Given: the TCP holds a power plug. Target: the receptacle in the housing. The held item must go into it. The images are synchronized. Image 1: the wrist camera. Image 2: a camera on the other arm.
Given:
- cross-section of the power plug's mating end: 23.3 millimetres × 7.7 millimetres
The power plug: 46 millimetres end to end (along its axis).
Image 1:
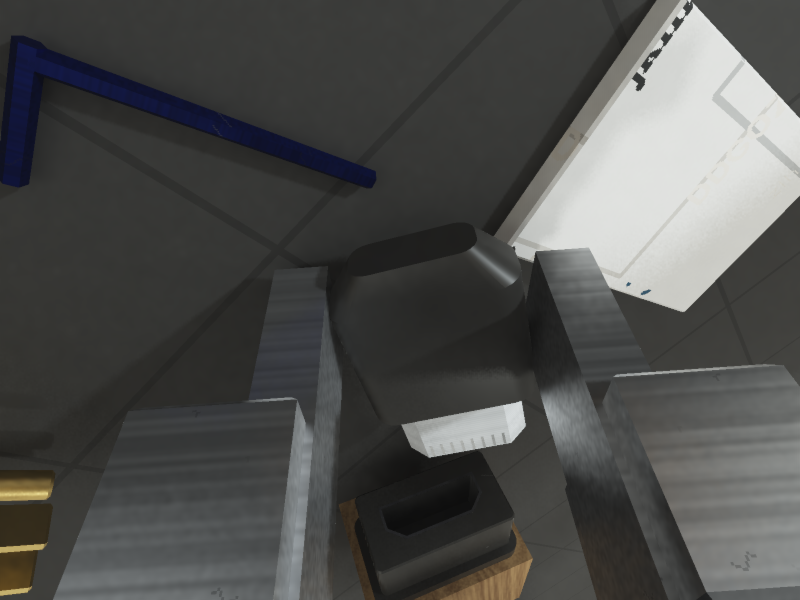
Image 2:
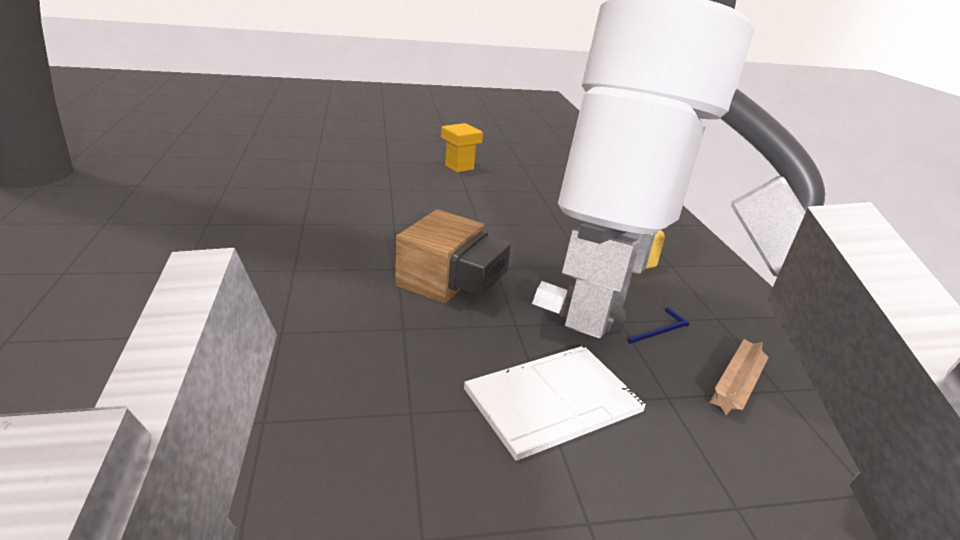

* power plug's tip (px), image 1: (467, 434)
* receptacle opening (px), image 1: (433, 506)
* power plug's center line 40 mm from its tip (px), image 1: (421, 283)
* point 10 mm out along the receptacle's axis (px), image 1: (432, 487)
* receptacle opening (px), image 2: (496, 269)
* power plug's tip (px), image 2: (537, 291)
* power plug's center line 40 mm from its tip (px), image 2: (610, 317)
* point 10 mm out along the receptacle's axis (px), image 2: (512, 275)
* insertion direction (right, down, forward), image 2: [-0.89, -0.30, 0.35]
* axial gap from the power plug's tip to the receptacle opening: 0.0279 m
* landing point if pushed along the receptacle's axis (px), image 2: (490, 275)
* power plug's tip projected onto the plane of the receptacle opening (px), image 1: (463, 495)
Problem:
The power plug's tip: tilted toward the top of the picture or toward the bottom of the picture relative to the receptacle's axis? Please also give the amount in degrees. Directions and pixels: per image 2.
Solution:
up, 1°
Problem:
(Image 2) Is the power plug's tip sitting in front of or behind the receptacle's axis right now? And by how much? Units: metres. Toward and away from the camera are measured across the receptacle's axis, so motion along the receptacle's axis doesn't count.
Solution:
in front, 0.0067 m
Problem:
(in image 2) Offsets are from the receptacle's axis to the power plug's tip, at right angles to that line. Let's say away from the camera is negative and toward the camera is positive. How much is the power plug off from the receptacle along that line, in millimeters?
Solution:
+6.7 mm
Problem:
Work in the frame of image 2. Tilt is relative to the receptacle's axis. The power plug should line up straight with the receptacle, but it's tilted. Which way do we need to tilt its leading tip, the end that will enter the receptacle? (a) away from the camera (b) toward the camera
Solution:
a
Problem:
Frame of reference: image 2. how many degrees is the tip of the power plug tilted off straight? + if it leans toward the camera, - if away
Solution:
+12°
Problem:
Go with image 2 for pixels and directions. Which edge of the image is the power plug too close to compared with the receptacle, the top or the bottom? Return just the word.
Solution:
bottom
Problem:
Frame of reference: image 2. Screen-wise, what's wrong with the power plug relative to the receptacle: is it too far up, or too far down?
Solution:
It's too far down on the screen.
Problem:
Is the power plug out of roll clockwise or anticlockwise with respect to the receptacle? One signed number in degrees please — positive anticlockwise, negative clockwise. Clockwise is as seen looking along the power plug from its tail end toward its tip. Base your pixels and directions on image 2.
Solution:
-18
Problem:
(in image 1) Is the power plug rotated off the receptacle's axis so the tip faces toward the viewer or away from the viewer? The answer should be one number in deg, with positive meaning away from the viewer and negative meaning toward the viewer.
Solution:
-3
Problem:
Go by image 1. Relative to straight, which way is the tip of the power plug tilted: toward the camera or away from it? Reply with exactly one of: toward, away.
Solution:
toward
